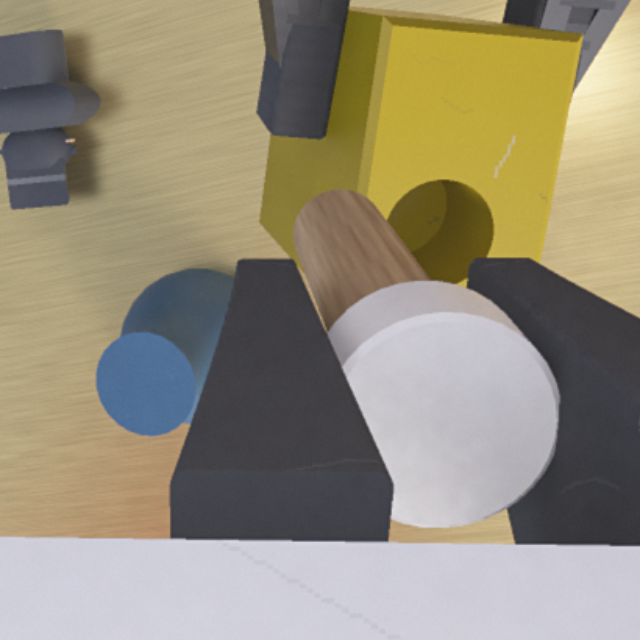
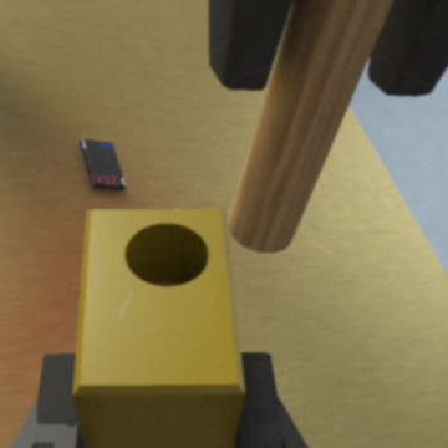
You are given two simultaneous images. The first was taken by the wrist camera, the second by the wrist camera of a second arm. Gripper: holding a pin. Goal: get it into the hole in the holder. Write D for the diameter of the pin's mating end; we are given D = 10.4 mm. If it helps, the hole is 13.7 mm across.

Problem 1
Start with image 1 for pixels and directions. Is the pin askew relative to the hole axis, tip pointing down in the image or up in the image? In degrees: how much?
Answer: up, 1 deg

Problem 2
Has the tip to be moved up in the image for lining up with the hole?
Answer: no

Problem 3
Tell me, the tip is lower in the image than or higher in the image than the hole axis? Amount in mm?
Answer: higher, 2 mm

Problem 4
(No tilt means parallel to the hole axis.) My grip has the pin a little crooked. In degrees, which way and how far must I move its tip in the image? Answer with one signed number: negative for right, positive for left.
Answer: 7°

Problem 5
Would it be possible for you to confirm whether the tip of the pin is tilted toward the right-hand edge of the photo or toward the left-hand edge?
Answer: It is tilted toward the right-hand edge.

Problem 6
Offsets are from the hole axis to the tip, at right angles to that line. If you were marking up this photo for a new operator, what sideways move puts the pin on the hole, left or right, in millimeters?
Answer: Right, 14 mm
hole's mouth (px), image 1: (438, 234)
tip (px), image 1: (338, 233)
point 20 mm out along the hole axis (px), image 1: (506, 279)
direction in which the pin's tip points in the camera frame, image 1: [0.07, -0.25, 0.97]
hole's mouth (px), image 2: (166, 253)
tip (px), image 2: (260, 228)
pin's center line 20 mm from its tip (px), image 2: (298, 122)
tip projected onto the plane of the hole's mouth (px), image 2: (255, 256)
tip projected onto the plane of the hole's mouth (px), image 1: (324, 220)
